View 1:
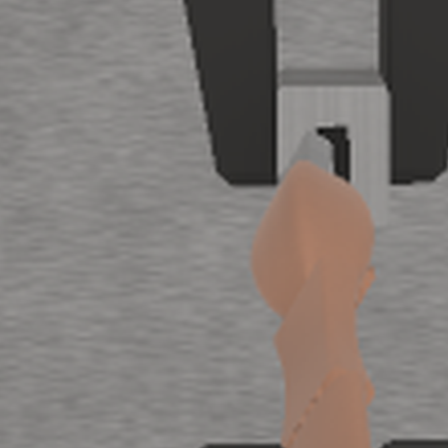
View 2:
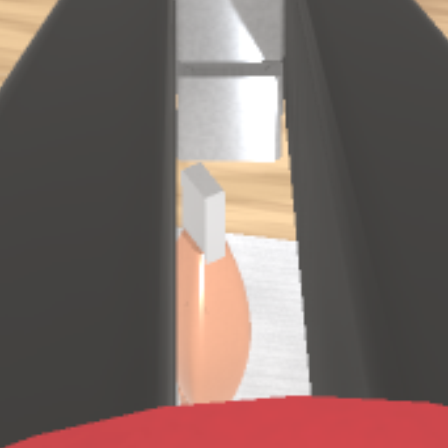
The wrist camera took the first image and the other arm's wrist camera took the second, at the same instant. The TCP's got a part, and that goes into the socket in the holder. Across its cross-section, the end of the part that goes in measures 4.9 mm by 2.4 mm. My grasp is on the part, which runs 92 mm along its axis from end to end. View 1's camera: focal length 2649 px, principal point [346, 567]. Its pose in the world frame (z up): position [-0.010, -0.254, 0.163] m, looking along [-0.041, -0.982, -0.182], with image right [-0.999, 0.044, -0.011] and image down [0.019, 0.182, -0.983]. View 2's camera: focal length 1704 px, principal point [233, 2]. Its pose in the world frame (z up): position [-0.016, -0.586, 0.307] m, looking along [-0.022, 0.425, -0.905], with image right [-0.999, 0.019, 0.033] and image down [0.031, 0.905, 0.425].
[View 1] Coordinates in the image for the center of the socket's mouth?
[333, 157]
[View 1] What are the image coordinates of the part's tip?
[305, 157]
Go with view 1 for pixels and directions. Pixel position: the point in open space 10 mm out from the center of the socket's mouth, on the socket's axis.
[335, 169]
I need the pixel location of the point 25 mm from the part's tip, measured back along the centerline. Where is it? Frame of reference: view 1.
[312, 251]
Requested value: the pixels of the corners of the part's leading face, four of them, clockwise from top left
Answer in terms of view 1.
[307, 128], [330, 140], [304, 187], [281, 175]
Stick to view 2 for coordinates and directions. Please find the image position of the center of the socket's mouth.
[227, 124]
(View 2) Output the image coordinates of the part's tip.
[202, 180]
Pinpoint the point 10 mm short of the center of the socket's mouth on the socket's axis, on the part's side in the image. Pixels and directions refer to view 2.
[227, 205]
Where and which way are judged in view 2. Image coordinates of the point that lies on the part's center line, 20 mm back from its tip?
[204, 304]
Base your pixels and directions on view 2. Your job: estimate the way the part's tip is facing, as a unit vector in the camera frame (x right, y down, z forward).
[0.00, -0.76, -0.65]
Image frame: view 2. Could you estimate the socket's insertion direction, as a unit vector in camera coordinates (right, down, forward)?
[0.00, -0.87, -0.49]
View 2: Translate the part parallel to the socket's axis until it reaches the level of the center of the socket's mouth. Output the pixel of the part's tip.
[202, 128]
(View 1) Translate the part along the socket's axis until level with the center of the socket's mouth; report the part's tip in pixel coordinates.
[305, 150]
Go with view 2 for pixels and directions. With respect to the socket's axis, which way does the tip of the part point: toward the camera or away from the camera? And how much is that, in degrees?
11 deg toward
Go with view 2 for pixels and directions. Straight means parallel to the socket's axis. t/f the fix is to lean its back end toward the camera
true
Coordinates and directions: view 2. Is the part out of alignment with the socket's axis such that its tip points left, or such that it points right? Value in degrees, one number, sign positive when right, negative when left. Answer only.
0
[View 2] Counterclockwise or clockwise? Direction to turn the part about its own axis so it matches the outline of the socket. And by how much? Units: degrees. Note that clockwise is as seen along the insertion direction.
29 deg counterclockwise
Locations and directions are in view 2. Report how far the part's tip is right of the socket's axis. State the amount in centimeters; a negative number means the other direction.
-0.26
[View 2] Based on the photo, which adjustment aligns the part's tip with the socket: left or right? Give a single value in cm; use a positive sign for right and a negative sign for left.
+0.26
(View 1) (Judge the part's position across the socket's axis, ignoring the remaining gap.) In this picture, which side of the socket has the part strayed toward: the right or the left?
It has strayed toward the left.
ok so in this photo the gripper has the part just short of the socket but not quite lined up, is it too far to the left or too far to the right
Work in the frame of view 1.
too far to the left
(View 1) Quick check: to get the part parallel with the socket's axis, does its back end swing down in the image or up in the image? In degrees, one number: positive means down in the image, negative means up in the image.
-11
